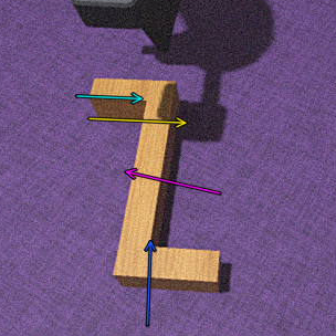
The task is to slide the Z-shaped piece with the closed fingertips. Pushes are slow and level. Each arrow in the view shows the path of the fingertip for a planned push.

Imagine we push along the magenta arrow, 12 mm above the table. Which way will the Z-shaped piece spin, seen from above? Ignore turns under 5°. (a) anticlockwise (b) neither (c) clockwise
b
